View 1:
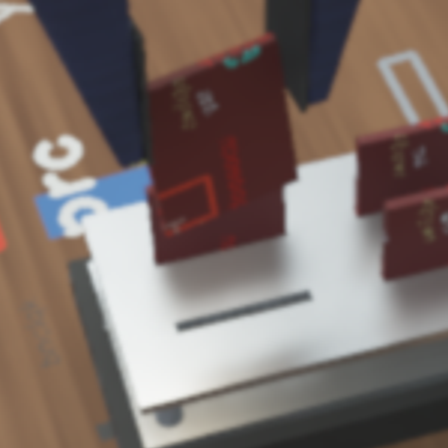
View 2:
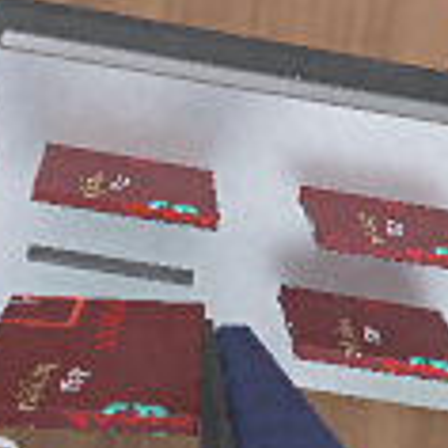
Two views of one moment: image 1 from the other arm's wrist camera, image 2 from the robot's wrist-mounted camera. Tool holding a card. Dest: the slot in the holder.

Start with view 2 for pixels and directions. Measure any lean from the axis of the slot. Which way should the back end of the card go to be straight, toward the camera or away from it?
Away from the camera, by 4°.

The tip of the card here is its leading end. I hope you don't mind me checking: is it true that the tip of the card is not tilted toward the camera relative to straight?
Yes

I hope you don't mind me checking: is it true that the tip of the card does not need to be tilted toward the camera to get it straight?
No

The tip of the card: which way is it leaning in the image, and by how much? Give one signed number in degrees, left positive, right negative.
-4°

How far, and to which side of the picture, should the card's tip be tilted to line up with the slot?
4° to the left

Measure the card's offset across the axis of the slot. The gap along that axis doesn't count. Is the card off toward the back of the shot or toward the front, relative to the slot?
Toward the front

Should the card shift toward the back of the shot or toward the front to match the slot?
Toward the back

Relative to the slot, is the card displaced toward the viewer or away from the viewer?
Toward the viewer

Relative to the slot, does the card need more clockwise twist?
Yes.

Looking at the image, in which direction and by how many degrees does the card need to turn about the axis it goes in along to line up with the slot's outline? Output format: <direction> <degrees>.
clockwise 9

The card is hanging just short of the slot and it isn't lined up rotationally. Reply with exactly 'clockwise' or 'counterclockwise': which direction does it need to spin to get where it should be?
clockwise
